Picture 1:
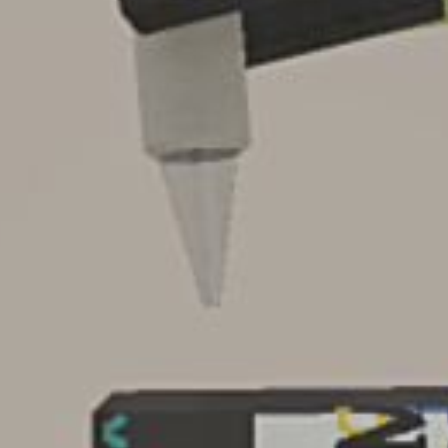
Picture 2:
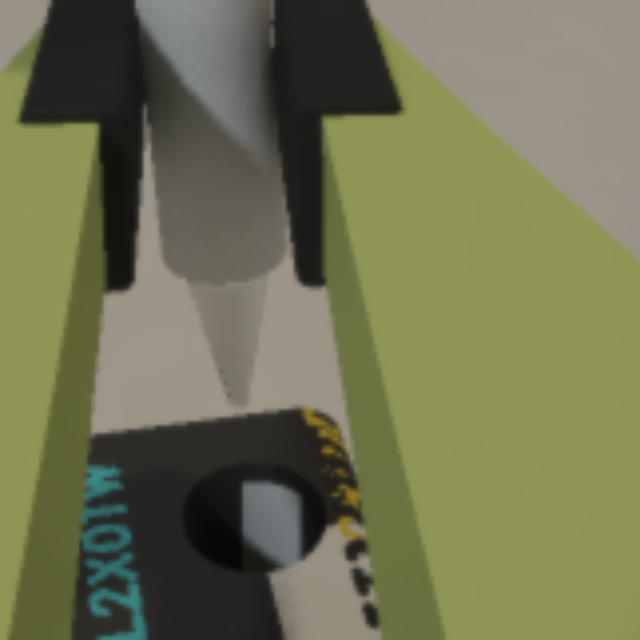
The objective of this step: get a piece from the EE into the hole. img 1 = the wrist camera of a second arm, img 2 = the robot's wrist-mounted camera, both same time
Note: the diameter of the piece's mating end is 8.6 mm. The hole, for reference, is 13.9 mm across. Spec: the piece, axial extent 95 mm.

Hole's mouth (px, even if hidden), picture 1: (258, 396)
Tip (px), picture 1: (211, 306)
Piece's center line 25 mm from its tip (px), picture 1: (190, 72)
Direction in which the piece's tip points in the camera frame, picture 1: [0.09, 1.00, 0.02]
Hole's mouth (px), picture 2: (254, 515)
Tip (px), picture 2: (238, 402)
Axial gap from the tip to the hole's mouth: 9.6 mm
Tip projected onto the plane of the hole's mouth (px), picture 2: (240, 479)
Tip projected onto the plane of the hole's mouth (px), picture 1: (212, 396)
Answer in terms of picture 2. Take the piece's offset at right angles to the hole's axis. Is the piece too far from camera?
Yes
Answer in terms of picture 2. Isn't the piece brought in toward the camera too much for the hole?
No
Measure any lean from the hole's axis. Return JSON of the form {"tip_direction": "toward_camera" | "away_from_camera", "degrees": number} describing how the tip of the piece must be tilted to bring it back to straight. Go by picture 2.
{"tip_direction": "away_from_camera", "degrees": 3.8}
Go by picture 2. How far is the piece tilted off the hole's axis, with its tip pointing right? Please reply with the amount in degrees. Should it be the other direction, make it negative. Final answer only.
+3.4
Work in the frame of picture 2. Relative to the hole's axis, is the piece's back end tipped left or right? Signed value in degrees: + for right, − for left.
-3.4
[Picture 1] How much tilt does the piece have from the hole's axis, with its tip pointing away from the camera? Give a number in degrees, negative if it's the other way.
+2.5
